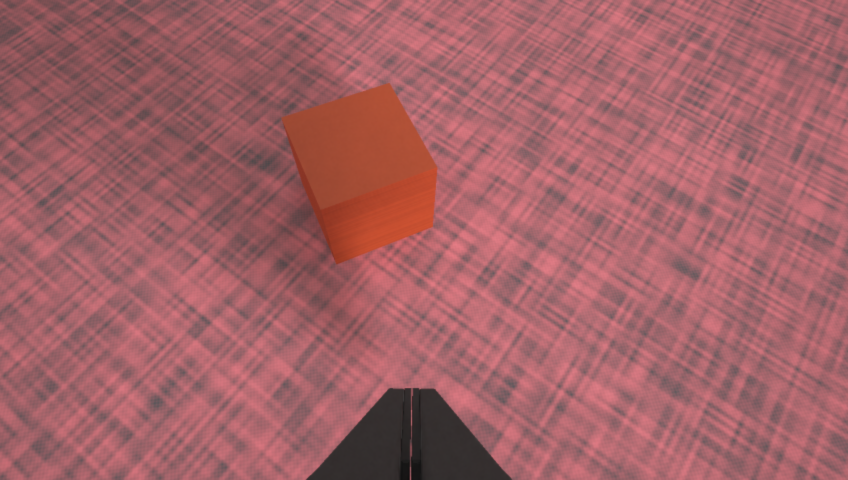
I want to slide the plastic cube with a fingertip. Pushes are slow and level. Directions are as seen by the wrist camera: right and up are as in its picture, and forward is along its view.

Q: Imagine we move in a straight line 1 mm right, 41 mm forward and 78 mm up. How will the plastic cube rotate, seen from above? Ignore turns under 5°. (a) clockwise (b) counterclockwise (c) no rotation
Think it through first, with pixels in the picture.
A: The push goes from [411, 413] to [416, 145].
In the picture, it goes mostly up.
The center of mass is at [362, 176].
The push's line passes right of the center of mass.
Pushing up, right of the center of mass, turns it counterclockwise.
Answer: b
